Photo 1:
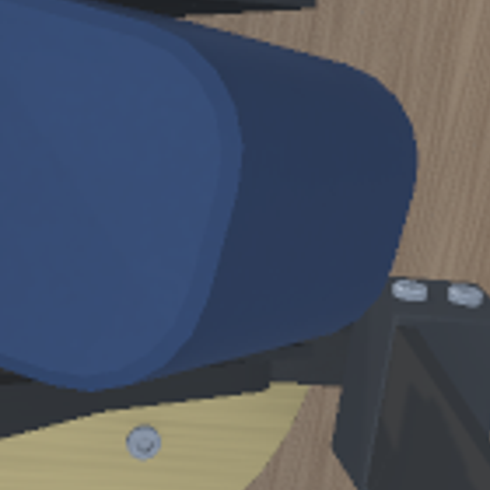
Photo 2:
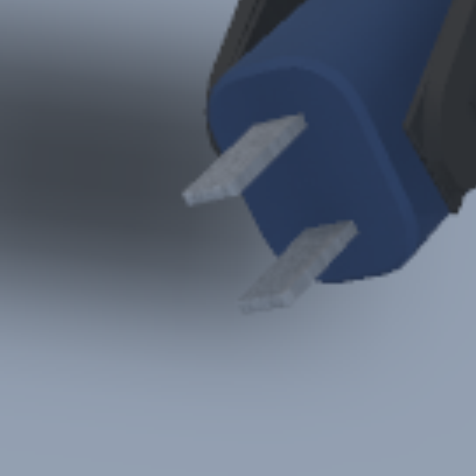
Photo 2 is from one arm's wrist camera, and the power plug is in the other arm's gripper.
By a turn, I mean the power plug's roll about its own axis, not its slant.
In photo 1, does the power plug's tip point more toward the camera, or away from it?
Away

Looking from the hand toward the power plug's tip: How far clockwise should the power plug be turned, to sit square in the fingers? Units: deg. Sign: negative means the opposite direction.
-15

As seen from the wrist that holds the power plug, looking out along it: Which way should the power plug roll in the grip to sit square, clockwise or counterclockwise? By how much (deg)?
15° counterclockwise

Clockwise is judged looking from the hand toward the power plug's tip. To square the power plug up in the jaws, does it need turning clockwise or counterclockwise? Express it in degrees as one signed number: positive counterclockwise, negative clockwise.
15
